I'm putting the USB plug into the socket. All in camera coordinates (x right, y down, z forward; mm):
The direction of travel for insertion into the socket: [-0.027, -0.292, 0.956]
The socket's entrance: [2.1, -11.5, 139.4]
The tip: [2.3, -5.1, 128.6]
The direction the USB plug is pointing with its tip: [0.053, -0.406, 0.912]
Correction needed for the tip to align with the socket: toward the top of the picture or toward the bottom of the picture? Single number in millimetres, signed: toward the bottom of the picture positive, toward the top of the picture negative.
-3.0
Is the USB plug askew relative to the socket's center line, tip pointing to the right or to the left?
Right
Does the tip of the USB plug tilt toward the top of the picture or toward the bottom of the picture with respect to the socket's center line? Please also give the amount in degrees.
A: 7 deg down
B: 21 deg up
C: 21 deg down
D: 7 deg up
D
